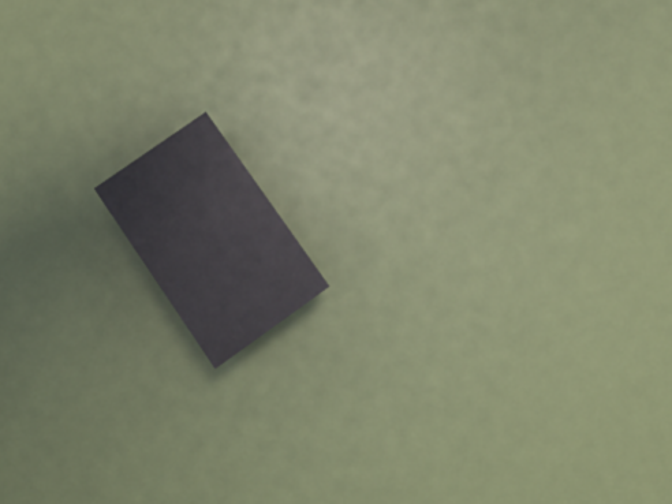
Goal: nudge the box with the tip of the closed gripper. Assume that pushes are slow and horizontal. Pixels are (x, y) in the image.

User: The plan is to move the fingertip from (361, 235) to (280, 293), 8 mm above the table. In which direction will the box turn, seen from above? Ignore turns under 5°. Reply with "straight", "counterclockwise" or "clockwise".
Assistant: clockwise

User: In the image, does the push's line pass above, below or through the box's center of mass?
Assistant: Below it

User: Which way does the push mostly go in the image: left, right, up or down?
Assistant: left
